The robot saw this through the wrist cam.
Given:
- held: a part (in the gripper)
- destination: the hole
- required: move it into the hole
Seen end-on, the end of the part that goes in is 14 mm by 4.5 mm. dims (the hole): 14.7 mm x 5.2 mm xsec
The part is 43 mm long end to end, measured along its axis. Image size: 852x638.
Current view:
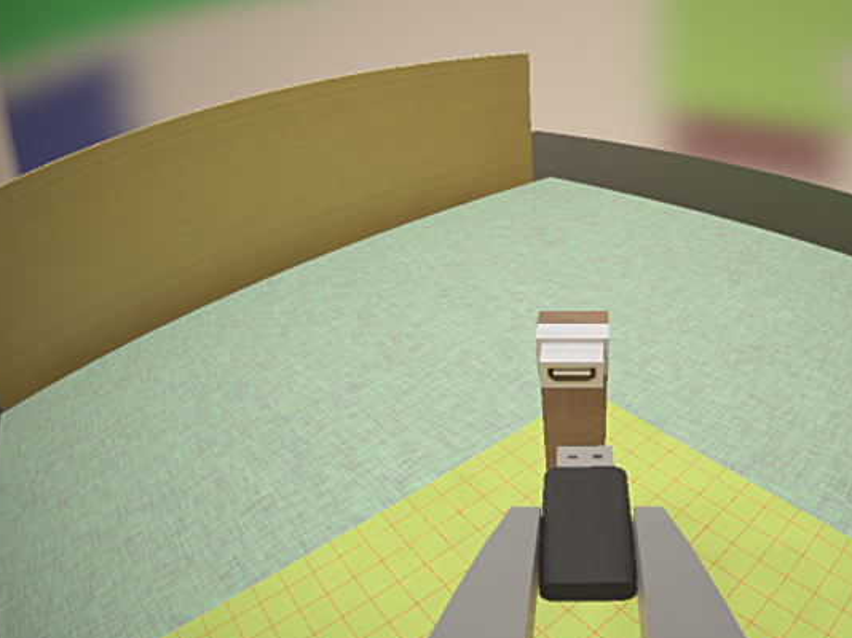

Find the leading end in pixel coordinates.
[584, 452]
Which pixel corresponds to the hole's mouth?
[571, 374]
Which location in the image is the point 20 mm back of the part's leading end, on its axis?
[586, 508]
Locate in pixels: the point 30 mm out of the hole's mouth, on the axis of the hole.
[569, 441]
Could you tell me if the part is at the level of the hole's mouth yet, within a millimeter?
No
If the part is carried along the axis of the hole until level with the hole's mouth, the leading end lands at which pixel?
[585, 377]
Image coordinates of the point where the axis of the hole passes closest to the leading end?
[569, 449]
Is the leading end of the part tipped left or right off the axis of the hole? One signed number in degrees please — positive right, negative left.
-1
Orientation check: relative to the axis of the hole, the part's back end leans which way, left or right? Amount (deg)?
1° right
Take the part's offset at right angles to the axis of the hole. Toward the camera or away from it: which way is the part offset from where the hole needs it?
Away
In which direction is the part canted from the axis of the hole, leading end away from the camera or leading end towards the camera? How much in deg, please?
3° away
